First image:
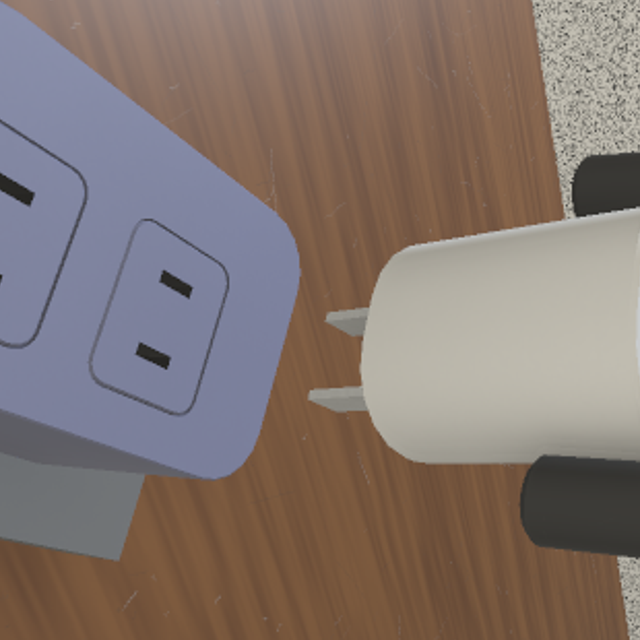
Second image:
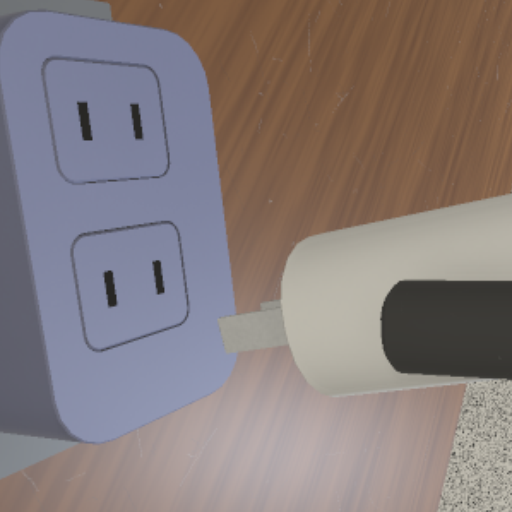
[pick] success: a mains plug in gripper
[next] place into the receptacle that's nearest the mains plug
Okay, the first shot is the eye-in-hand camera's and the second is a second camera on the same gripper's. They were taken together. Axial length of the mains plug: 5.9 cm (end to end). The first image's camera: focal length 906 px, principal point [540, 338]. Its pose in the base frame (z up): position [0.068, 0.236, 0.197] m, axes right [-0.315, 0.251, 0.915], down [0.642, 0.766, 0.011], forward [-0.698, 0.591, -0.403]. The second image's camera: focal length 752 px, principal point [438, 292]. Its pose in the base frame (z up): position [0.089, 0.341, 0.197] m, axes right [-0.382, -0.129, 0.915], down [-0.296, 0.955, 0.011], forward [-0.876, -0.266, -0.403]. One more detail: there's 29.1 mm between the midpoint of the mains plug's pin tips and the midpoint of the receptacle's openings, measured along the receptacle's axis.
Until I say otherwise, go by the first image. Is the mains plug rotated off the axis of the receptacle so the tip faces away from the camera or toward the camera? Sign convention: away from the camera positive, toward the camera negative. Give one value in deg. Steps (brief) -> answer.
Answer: If it were straight, the mains plug would be seen about 53° from end-on
It's seen about 46° from end-on
Its rear end leans 53 - 46 = 7° toward the camera, so its tip points away from the camera
Answer: 7

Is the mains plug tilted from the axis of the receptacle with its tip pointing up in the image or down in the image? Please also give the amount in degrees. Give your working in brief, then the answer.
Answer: Tip at [330, 362]
50 mm back along its center line: [617, 337]
If it were straight, that would be at [636, 370]
The difference has a component of 33.5 px up in the image
At about 7.65 px/mm, that's 33.5 / 7.65 = 4.4 mm
Its rear end leans asin(4.4 / 50) = 5° that way, so its tip points down in the image
Answer: 5° down

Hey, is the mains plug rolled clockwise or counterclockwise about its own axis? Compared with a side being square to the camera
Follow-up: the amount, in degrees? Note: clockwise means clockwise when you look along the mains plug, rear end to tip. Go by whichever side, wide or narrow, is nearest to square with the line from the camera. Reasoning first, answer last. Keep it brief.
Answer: Across its tip, its midline runs from [320, 405] to [339, 320]
Square to the camera, that would run from [334, 407] to [326, 317]
So it's rolled about 24° clockwise
Answer: 24° clockwise

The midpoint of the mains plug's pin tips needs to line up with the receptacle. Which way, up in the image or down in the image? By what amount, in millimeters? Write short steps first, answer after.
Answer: Tip at [330, 362], receptacle at [165, 319]
Gap along the axis ≈ 29.1 mm
Pushed straight in, it lands at [188, 358]
Its miss has a component of 38.5 px down in the image
Scale that way ≈ 6.01 px/mm
Offset = 38.5 / 6.01 = 6.4 mm
Answer: 6.4 mm up

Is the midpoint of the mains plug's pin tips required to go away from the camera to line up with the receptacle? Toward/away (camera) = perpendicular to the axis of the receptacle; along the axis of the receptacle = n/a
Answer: no

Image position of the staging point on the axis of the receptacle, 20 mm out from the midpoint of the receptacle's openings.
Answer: [261, 320]

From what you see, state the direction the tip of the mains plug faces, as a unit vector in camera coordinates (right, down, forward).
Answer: [-0.85, 0.08, 0.52]

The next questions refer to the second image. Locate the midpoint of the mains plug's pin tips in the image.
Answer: [244, 326]

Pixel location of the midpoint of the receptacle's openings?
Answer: [135, 282]

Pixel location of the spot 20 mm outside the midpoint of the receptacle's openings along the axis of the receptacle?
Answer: [214, 283]

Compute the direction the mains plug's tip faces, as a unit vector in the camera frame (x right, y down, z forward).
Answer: [-0.91, 0.15, 0.39]

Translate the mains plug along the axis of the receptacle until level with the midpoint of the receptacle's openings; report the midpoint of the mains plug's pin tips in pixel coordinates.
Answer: [124, 322]
